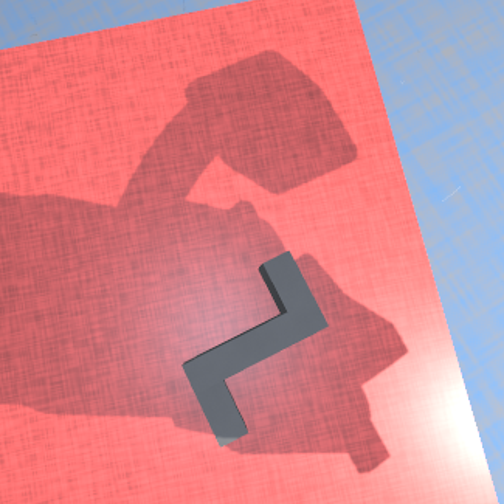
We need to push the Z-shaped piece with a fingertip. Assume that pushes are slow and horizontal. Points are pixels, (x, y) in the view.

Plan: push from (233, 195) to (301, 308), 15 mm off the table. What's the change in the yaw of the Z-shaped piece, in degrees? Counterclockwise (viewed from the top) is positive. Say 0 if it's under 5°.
-37
